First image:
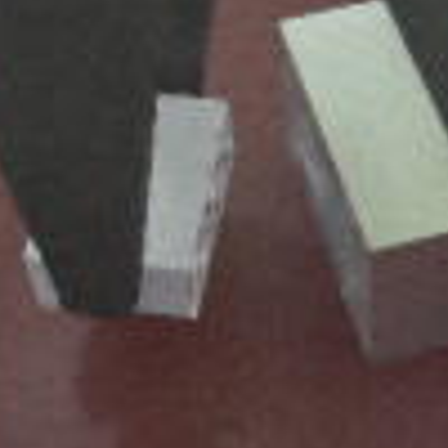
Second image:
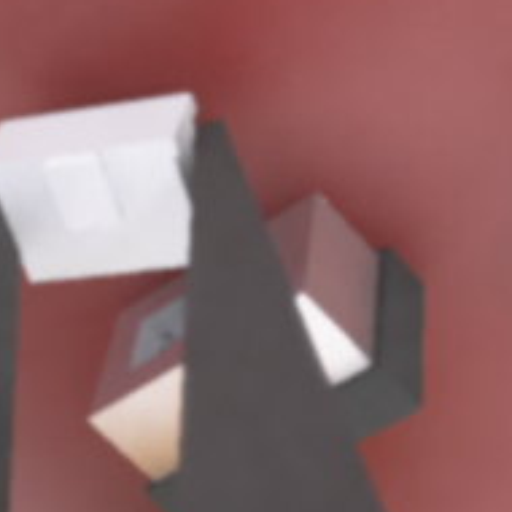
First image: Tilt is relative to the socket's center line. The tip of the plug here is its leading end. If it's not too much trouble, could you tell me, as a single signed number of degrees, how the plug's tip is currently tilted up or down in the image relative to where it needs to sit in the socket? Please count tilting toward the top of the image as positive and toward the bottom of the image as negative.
-19°

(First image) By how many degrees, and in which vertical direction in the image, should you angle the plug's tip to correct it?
19° up

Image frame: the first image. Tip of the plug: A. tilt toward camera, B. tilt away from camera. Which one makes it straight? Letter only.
B

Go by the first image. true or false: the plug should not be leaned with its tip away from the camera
false

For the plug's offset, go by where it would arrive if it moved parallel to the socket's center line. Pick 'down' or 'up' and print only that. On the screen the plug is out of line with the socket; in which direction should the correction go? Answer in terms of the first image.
down

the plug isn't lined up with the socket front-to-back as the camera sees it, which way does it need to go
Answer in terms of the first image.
back, away from the camera

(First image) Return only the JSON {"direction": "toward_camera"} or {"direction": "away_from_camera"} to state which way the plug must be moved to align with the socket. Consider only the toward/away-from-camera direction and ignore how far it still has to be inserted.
{"direction": "away_from_camera"}

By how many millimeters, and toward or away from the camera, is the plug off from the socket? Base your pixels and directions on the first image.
2.1 mm toward the camera.
